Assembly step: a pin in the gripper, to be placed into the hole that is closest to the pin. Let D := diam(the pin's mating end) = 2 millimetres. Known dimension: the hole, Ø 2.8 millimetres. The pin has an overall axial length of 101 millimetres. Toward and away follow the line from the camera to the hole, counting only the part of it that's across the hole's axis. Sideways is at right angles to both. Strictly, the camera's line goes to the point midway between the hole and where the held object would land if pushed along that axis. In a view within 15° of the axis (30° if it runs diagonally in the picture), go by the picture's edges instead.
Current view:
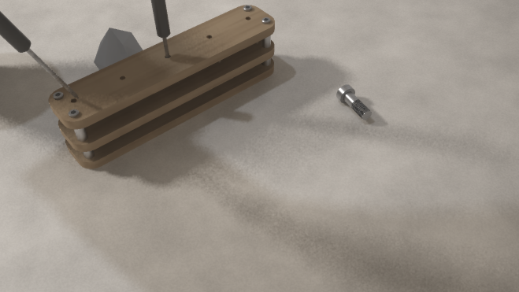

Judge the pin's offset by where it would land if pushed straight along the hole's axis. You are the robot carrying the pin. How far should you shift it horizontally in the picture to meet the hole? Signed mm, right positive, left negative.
-2 mm
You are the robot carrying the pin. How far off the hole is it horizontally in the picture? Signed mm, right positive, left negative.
+2 mm
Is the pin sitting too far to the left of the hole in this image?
No
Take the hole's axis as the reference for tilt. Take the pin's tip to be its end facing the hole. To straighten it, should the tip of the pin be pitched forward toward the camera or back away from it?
The tip should be pitched forward toward the camera.
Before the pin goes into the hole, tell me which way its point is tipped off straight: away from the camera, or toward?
Away
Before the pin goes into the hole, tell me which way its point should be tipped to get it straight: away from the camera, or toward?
Toward
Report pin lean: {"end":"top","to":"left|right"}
{"end":"top","to":"left"}
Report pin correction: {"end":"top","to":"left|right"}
{"end":"top","to":"right"}
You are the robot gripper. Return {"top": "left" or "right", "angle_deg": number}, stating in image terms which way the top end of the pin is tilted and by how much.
{"top": "left", "angle_deg": 19}
